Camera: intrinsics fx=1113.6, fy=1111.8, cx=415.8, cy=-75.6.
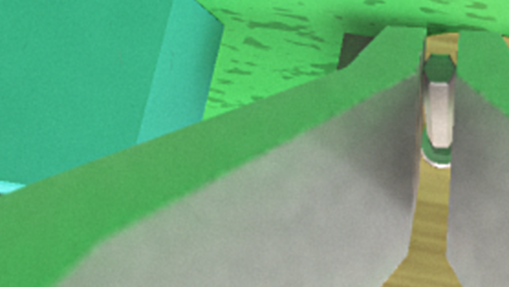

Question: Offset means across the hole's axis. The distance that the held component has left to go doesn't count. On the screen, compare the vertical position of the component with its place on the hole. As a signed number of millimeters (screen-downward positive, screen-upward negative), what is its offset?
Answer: +2.5 mm
